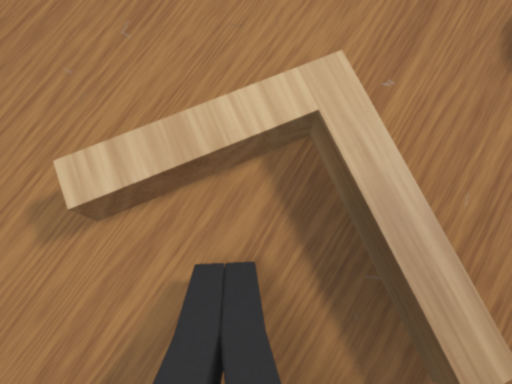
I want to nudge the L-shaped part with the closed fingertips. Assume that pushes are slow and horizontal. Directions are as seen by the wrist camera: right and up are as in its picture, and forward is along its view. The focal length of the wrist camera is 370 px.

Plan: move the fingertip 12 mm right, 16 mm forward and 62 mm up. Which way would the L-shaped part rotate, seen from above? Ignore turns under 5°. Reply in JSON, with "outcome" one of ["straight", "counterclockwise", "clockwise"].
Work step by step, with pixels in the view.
The push goes from (226, 281) to (262, 104).
In the view, it goes mostly up.
The center of mass is at (300, 182). Projected to the push's height, it's at (298, 186).
The push's line passes left of the center of mass.
Pushing up, left of the center of mass, turns it clockwise.
Answer: {"outcome": "clockwise"}
